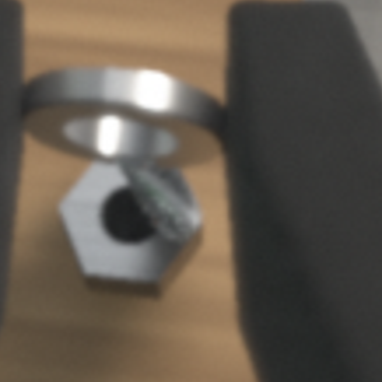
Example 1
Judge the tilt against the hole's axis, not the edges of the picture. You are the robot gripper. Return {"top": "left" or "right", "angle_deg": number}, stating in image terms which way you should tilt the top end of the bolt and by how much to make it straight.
{"top": "right", "angle_deg": 8.1}
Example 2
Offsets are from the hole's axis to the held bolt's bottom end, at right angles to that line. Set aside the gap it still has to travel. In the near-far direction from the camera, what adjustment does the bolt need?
Move it farther from the camera.
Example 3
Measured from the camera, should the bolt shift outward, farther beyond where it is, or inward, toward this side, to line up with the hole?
Outward
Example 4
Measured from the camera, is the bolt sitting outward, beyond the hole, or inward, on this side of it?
Inward
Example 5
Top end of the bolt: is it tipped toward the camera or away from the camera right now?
toward
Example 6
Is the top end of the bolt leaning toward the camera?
Yes
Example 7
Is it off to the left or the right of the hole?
right
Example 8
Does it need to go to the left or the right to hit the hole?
left
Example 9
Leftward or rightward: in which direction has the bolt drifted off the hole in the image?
Rightward
